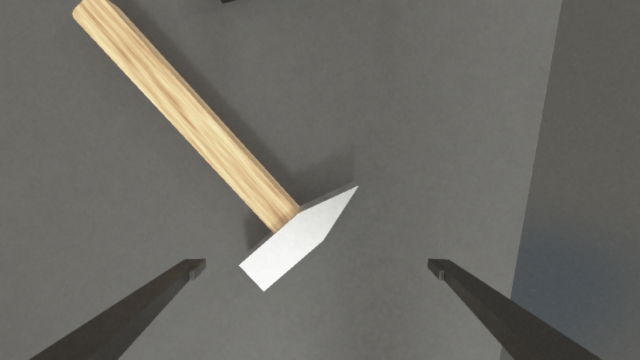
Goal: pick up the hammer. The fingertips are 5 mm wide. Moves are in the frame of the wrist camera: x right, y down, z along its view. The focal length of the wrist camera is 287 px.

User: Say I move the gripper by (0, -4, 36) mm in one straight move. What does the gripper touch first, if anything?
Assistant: Nothing

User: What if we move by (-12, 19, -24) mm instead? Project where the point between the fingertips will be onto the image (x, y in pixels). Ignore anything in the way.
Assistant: (286, 328)

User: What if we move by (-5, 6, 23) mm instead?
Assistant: (307, 262)
